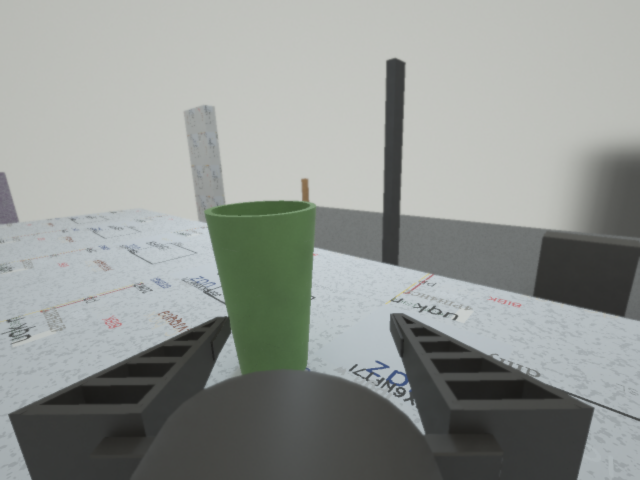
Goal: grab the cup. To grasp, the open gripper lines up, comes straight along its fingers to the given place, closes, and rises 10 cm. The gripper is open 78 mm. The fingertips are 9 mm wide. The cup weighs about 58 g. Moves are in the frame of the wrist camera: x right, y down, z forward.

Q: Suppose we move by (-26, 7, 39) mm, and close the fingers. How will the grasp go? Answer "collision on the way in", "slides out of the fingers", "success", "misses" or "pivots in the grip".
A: success
